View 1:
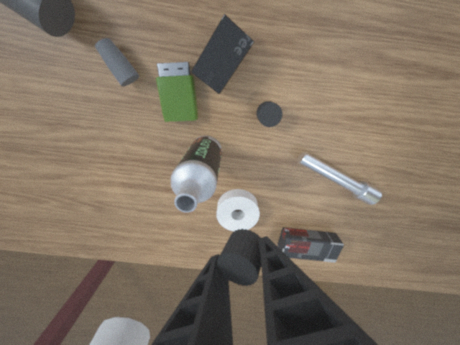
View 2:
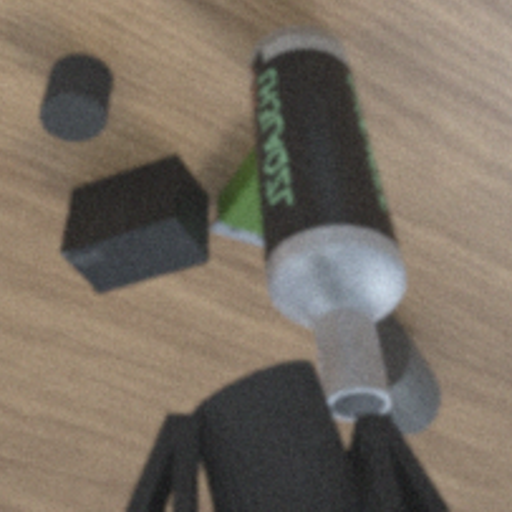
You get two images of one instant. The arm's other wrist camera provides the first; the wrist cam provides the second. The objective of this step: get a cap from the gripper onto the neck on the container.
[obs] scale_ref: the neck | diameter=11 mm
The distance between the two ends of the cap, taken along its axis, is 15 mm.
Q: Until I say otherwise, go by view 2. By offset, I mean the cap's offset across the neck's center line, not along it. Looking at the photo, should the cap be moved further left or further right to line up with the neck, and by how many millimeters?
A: Further right, 15 mm
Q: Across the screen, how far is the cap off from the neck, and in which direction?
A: 15 mm to the left
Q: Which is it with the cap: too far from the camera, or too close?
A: Too close to the camera, 30 mm.
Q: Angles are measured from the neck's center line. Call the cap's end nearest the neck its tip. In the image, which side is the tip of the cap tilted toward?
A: Left
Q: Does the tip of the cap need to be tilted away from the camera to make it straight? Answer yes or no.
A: yes
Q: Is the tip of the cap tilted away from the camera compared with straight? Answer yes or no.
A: no
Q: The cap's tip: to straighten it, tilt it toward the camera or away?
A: Away, by 13°.
